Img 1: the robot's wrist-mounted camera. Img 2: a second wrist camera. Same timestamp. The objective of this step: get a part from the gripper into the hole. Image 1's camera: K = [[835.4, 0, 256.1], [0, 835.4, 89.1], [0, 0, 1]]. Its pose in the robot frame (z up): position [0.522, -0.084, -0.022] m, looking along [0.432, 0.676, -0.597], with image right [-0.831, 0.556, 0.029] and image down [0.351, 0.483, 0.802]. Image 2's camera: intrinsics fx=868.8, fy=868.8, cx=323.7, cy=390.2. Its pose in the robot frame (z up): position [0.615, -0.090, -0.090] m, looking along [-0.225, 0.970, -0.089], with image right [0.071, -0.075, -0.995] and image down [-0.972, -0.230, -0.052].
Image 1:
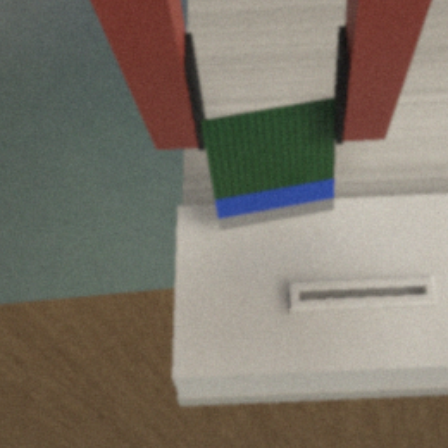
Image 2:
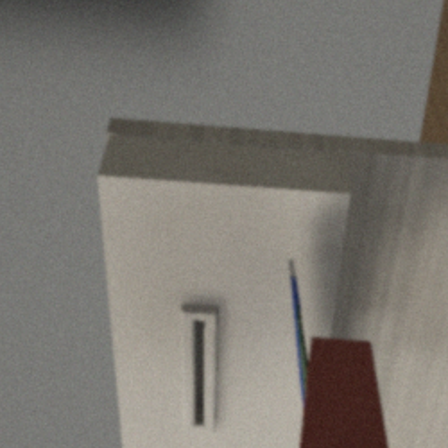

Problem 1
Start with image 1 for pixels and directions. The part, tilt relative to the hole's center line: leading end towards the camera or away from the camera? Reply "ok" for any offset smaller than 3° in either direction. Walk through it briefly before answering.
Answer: If it were straight, the part would be seen about 28° from end-on
It's seen about 33° from end-on
Its back end leans 33 - 28 = 5° away from the camera, so its leading end points towards the camera
So: towards
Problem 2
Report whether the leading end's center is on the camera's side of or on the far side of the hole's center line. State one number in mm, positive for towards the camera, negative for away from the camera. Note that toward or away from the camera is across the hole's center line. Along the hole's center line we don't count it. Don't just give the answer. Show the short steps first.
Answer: Image 1: leading end at (277, 218), hole at (361, 291)
Image 2: leading end at (296, 320), hole at (199, 376)
Let g be the gap along the axis, d the offset away from image 1's camera, and s the offset to the right in image 1
s ≈ -16.2 mm
In image 1 it looks 10.6 mm out along the axis: 0.4 g + 0.91 d + 0.12 s = 10.6
In image 2 it looks -9.8 mm out along the axis: 0.69 g + 0.02 d + 0.72 s = -9.8
Solving: g = 2.3 mm, d = 12.8 mm
So: -12.8
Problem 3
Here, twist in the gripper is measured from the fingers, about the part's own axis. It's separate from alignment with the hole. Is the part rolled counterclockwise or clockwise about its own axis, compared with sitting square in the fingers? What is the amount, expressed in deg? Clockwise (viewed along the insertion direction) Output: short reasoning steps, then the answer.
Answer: Across its leading end, its midline runs from (220, 228) to (333, 208)
Square in the fingers, that would run from (220, 221) to (334, 215)
So it's rolled about 8° counterclockwise
So: counterclockwise, 8°
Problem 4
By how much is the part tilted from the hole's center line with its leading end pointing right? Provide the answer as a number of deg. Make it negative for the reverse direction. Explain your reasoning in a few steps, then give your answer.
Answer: Leading end at (277, 218)
30 mm back along its center line: (268, 117)
If it were straight, that would be at (272, 130)
The difference has a component of 4.8 px left
At about 6.17 px/mm, that's 4.8 / 6.17 = 0.8 mm
Its back end leans asin(0.8 / 30) = 2° that way, so its leading end points right
So: 2
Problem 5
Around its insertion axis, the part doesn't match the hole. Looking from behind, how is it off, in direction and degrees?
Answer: Counter-clockwise by 8°
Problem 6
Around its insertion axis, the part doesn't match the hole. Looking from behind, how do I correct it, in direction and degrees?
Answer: Clockwise by 8°
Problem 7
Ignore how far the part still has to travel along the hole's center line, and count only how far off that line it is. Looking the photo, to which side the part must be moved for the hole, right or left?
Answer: Right
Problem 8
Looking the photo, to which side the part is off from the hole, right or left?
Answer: Left
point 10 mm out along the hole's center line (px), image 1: (365, 268)
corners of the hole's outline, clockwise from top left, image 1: (298, 290), (424, 284), (425, 293), (299, 299)
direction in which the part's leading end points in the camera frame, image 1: [0.06, 0.66, 0.75]
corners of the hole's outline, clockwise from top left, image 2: (193, 321), (204, 321), (204, 425), (194, 424)
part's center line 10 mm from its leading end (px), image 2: (302, 366)
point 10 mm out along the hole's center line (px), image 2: (194, 421)
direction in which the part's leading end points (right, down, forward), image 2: [-0.12, -0.69, 0.71]
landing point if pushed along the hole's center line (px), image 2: (296, 310)
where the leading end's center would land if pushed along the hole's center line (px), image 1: (277, 224)
